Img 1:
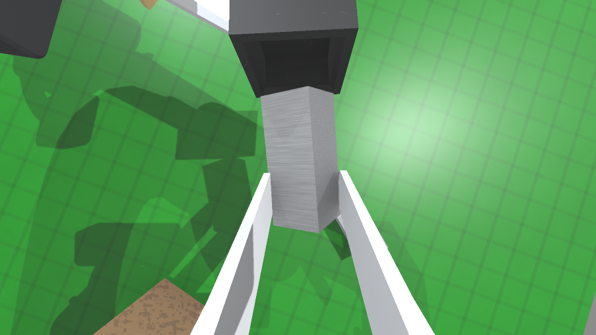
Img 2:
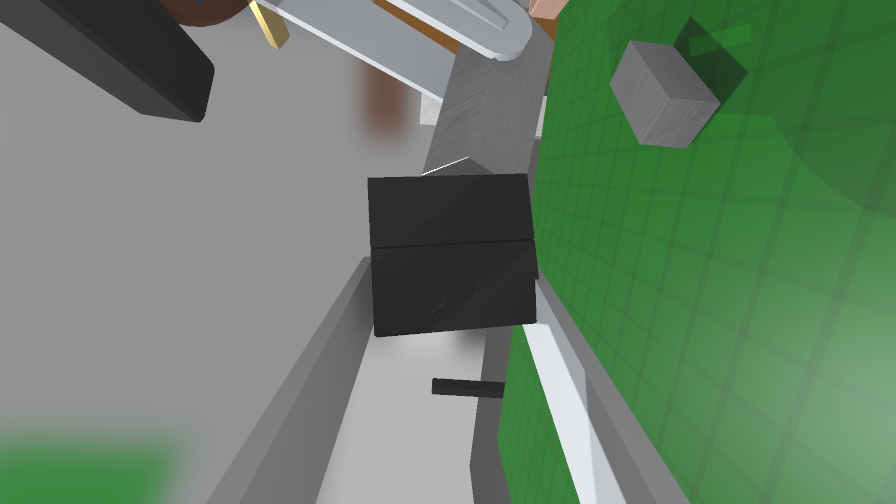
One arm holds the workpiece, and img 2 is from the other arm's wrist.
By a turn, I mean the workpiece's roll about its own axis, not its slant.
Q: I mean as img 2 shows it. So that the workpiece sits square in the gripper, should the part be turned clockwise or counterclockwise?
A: counterclockwise

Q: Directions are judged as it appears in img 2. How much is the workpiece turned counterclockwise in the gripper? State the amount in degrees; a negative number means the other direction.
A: -31

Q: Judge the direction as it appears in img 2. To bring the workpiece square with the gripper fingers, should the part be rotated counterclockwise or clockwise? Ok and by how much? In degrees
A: counterclockwise, 31°

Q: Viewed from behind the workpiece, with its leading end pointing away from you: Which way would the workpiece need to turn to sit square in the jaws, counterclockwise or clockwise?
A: clockwise
